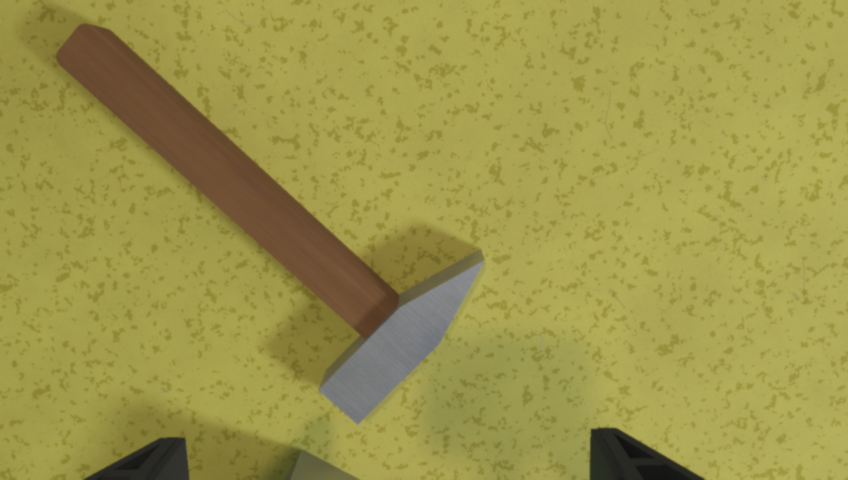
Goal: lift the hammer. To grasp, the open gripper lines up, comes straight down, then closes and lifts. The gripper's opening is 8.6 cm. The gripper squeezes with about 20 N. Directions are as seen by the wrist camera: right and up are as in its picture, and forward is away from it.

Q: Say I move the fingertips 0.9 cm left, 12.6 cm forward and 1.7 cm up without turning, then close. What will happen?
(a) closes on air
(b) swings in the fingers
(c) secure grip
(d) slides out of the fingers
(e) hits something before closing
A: c
